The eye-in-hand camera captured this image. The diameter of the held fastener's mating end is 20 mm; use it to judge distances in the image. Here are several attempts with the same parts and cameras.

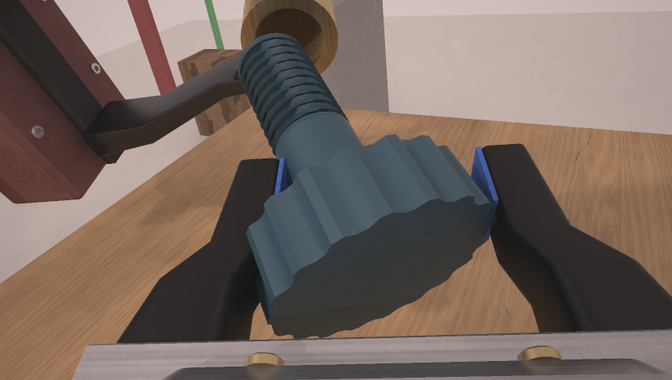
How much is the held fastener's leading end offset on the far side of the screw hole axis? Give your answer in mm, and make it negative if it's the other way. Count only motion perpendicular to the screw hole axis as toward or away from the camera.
+1.2
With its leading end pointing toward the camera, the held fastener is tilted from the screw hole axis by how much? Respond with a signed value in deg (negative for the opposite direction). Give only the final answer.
+5
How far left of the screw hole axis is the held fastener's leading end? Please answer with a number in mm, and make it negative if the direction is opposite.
+5.4
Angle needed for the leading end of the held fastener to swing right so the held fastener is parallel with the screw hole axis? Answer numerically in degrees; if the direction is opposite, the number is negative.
+19

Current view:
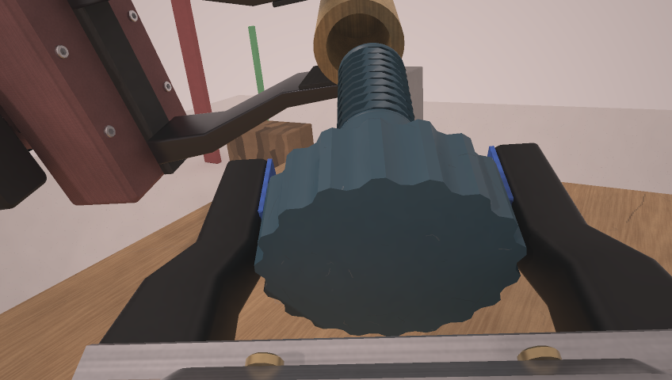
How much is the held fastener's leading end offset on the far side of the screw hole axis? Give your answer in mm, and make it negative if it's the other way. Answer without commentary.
+3.4
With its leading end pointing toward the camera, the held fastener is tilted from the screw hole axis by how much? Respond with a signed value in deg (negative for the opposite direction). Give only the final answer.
+8
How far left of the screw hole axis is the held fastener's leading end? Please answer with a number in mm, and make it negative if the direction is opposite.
-3.1
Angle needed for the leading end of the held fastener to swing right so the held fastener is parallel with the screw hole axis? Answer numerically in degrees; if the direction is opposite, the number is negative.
-1

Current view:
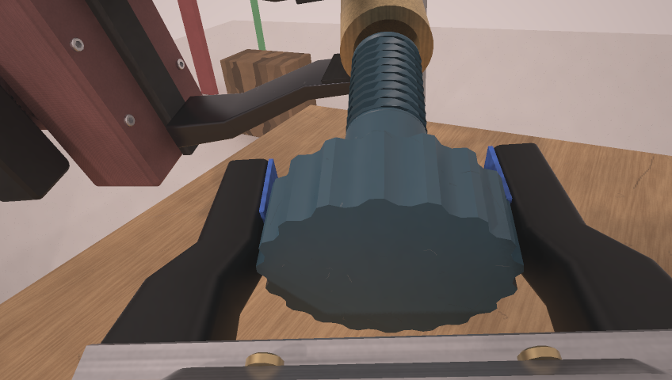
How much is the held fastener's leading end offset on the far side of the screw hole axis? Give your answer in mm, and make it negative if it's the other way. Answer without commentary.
-2.6
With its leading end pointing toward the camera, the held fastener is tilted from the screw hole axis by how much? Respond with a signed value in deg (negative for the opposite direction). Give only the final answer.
+3
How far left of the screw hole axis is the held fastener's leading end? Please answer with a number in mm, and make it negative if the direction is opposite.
+0.5
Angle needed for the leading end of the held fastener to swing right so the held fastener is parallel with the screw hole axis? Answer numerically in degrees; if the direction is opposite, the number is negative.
-4

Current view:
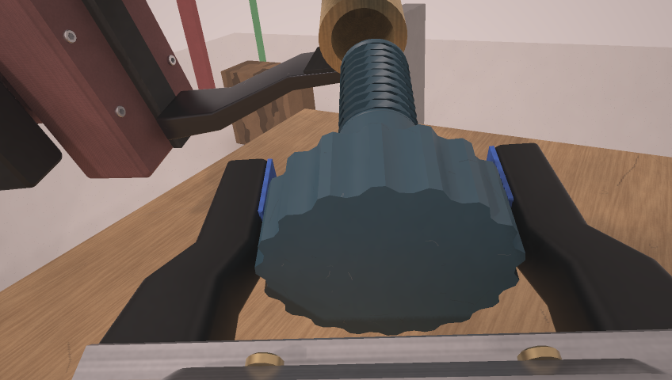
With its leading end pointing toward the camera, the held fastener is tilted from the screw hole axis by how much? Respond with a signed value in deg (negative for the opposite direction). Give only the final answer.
+2
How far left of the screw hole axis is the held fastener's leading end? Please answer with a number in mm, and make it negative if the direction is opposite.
-2.7
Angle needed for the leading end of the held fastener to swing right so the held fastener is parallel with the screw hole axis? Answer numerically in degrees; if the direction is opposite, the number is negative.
-1

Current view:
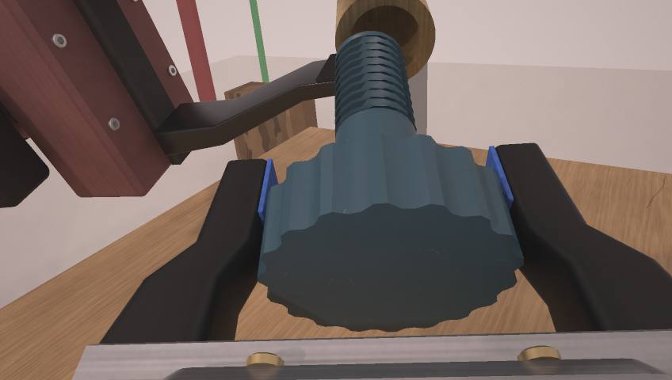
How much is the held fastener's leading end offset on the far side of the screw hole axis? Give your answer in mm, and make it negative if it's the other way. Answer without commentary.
+3.4
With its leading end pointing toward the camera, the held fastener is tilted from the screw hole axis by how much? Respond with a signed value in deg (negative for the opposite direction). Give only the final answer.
+9
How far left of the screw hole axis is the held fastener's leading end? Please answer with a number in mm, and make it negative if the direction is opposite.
+5.1

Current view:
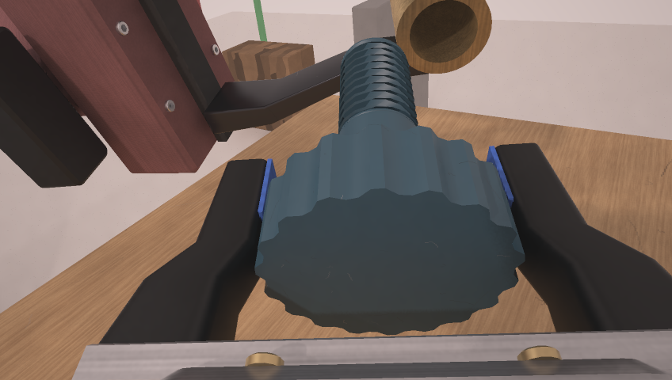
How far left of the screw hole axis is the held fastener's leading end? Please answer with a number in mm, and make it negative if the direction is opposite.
+21.6
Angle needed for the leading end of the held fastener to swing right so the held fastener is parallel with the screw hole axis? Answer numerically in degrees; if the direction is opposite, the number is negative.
-1
